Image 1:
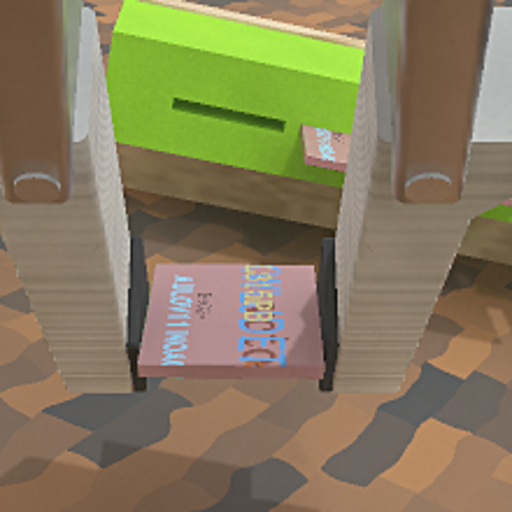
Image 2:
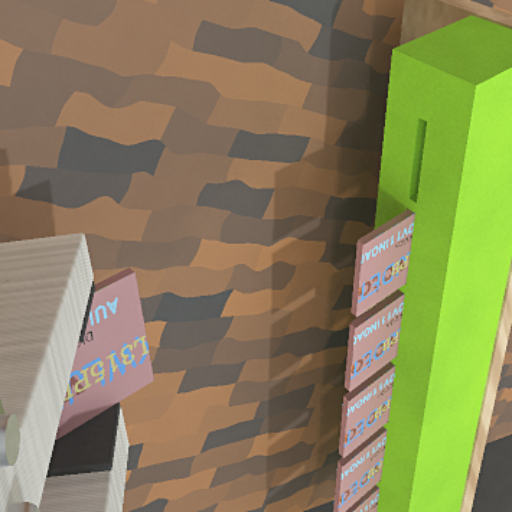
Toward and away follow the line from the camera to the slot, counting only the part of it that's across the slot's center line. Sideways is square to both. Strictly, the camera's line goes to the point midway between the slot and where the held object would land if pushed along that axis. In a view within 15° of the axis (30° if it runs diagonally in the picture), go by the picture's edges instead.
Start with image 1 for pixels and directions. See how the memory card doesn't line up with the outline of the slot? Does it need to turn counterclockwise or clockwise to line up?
clockwise
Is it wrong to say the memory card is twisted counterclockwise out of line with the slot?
No
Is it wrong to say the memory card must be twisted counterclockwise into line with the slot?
Yes
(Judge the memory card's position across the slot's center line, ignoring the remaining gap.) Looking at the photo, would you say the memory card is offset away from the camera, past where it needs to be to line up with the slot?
No
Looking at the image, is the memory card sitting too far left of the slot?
No
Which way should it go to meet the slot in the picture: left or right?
Left
